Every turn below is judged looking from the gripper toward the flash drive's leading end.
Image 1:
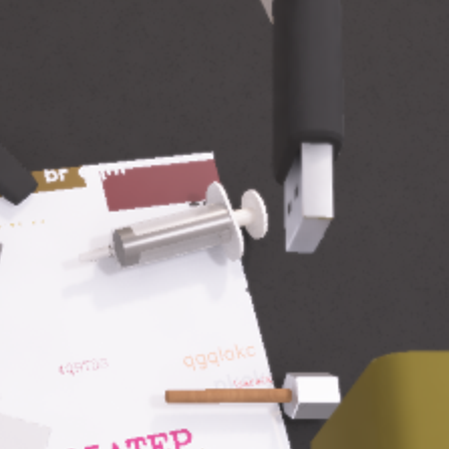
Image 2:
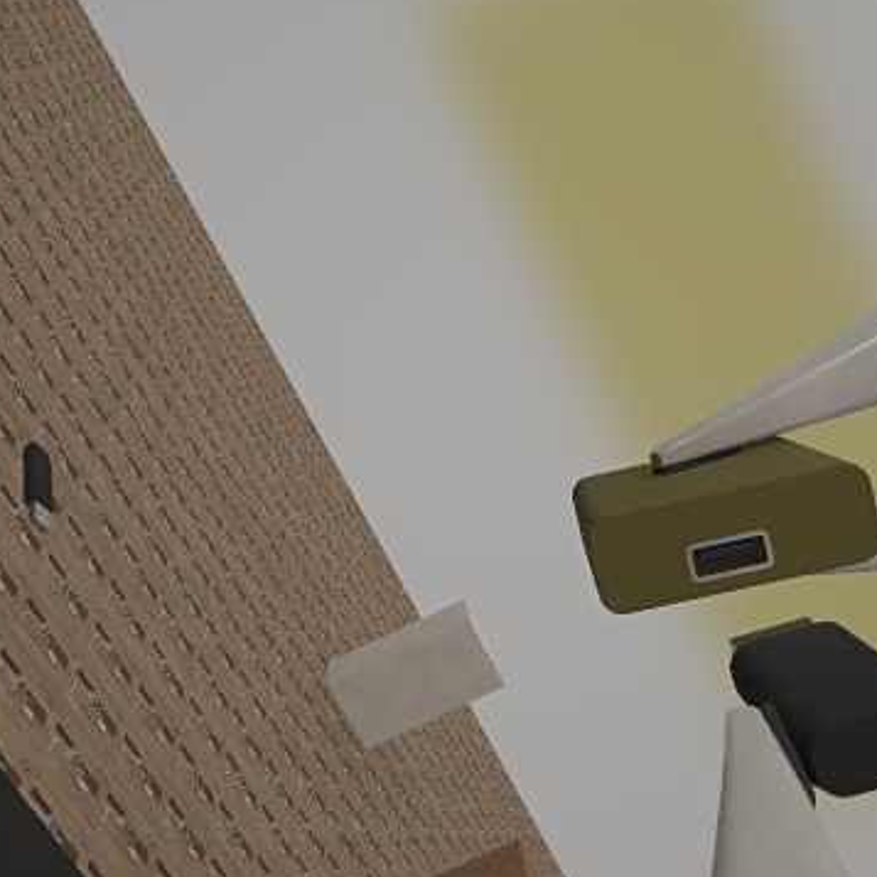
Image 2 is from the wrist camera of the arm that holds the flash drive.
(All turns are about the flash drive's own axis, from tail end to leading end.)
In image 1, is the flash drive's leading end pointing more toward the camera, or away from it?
toward
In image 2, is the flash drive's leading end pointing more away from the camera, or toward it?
away
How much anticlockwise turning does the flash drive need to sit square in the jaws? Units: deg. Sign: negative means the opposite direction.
-15
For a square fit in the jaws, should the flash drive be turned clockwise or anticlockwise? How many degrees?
clockwise, 15 degrees
